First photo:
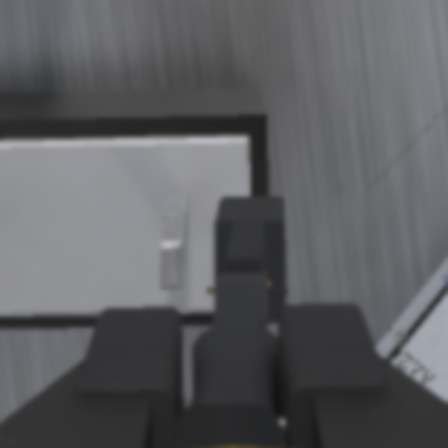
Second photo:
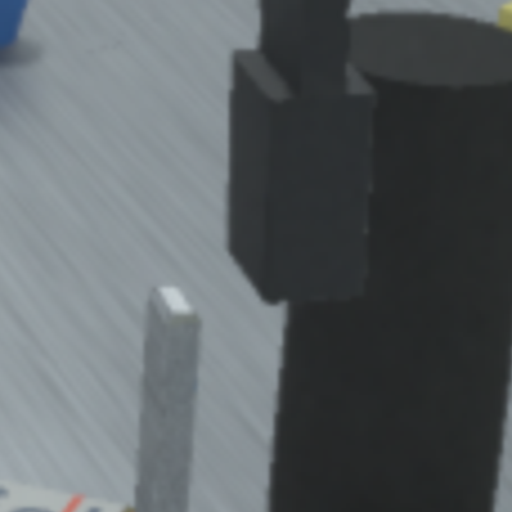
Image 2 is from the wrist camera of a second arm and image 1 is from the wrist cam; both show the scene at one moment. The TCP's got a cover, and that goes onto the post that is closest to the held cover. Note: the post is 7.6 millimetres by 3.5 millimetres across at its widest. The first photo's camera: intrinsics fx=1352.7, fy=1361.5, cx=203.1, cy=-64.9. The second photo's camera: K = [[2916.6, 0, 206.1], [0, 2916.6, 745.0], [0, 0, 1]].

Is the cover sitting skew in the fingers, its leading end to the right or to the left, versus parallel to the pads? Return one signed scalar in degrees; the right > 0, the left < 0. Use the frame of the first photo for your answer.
3
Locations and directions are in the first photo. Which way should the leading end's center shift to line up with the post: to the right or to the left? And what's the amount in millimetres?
Left, 13 mm
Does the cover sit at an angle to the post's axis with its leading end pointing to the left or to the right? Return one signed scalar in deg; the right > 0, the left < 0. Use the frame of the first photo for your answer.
3
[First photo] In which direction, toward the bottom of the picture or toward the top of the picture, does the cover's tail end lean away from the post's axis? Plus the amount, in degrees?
Up, 1°
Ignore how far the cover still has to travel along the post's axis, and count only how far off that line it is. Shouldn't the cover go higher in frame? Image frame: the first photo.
No
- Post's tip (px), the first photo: [170, 267]
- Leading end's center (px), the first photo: [253, 242]
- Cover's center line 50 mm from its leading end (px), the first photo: [243, 328]
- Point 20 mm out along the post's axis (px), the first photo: [165, 301]
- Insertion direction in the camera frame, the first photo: [0.01, 0.00, 1.00]
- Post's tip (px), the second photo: [175, 299]
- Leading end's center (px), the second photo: [294, 273]
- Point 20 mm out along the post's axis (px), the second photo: [188, 98]
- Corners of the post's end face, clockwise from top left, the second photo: [151, 285], [180, 284], [199, 314], [169, 315]
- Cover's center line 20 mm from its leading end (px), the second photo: [301, 75]
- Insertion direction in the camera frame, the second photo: [-0.07, 0.84, 0.54]
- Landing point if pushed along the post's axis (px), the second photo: [293, 277]
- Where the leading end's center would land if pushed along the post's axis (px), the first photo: [253, 241]
